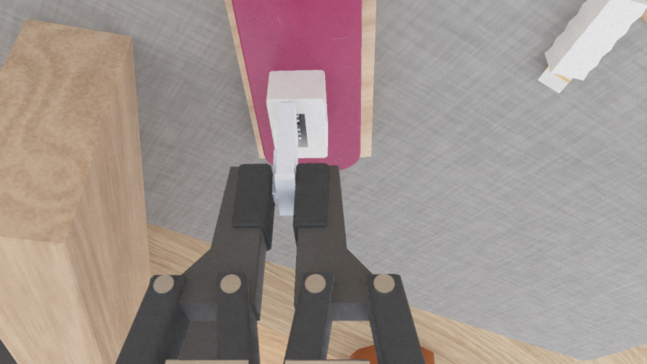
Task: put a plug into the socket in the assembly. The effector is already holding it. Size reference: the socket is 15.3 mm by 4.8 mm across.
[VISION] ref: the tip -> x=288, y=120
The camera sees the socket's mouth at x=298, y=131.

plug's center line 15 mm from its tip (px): x=287, y=161
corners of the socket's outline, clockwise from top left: x=288, y=114, x=304, y=113, x=308, y=147, x=292, y=147
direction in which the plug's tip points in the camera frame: [-0.02, -0.81, 0.59]
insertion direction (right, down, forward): [0.02, -0.81, 0.58]
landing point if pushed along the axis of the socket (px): x=289, y=114
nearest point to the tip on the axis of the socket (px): x=298, y=137
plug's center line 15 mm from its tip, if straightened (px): x=285, y=161

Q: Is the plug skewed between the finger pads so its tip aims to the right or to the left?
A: left

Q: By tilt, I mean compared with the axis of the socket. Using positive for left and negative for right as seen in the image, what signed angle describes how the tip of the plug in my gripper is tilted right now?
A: 2°

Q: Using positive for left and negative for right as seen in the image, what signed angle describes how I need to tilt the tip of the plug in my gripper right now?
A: -2°

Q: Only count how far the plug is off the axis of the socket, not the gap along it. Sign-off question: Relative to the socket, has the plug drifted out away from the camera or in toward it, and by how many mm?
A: In toward the camera, 7.3 mm

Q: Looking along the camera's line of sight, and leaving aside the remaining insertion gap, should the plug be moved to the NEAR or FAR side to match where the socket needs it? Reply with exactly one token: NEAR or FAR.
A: FAR
